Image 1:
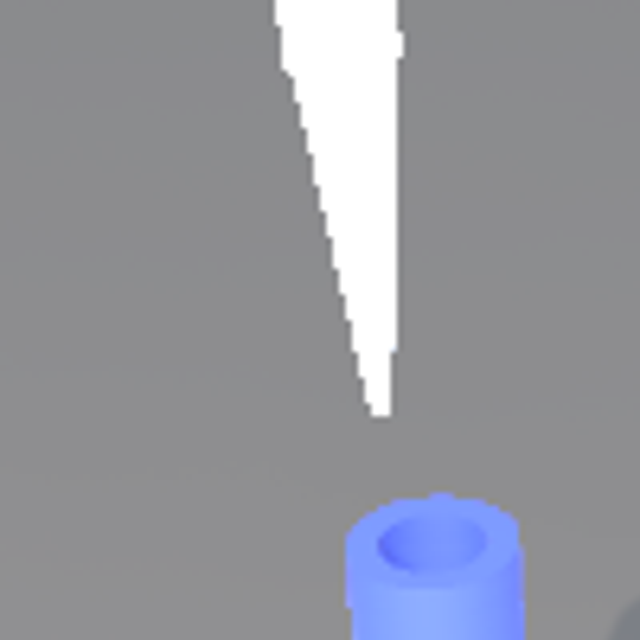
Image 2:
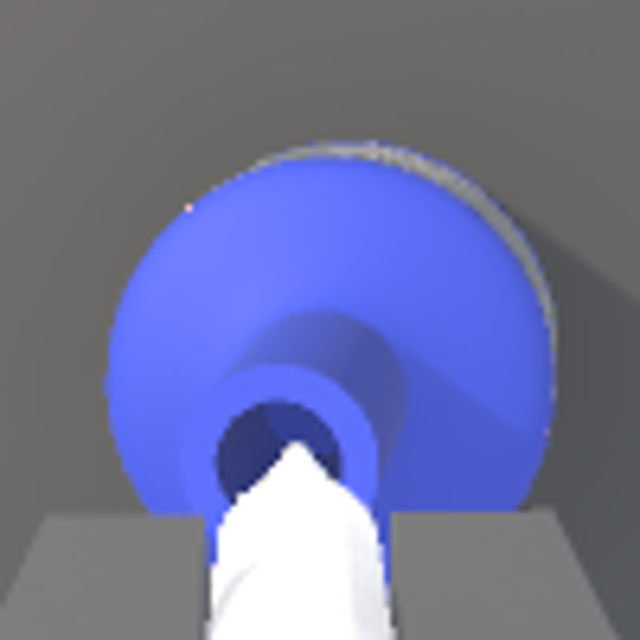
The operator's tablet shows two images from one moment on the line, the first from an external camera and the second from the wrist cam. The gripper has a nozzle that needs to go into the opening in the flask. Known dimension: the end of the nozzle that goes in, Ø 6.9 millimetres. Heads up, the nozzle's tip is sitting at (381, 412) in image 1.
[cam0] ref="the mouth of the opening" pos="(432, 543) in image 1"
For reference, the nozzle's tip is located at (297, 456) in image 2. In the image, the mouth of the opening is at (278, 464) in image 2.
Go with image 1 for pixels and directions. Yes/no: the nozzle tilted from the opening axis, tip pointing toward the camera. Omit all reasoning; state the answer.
Yes
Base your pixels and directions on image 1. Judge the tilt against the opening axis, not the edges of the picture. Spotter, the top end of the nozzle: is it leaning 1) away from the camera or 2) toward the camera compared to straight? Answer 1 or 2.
1
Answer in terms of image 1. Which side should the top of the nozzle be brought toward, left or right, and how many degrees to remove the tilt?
Right, 2°
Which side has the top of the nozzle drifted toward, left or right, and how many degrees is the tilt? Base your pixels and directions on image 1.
Left, 2°
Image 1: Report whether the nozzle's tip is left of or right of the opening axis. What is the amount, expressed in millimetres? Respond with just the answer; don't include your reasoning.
Left, 2.9 mm
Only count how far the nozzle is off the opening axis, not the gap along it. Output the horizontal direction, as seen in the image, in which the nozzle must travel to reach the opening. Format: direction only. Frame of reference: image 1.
right
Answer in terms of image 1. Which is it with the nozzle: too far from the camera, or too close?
Too far from the camera, 1.3 mm.
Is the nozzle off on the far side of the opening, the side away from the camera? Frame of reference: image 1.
Yes
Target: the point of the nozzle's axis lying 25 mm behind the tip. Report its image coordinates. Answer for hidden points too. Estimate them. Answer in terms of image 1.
(345, 81)
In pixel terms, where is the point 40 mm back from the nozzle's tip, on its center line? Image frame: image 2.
(299, 617)
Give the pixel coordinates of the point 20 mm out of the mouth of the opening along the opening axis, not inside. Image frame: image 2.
(239, 529)
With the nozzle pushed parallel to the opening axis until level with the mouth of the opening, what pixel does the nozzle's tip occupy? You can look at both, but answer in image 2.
(314, 427)
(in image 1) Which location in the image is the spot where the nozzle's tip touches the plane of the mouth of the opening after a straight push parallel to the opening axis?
(390, 536)
